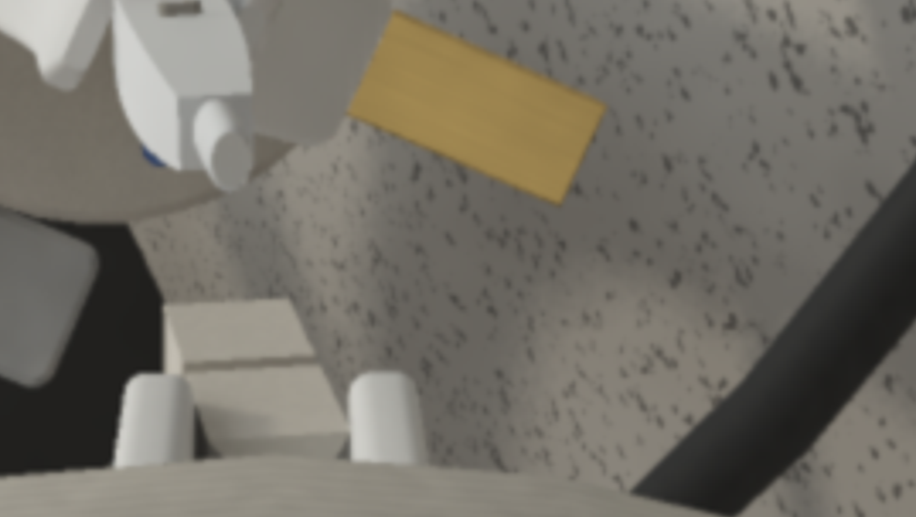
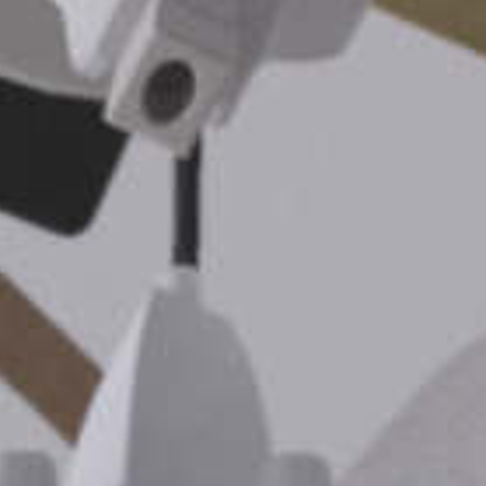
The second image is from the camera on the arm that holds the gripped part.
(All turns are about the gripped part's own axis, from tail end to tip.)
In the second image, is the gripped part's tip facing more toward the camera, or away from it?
Away
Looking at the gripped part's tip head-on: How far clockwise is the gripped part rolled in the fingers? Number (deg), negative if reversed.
-27
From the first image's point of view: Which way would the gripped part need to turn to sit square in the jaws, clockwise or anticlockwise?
Clockwise
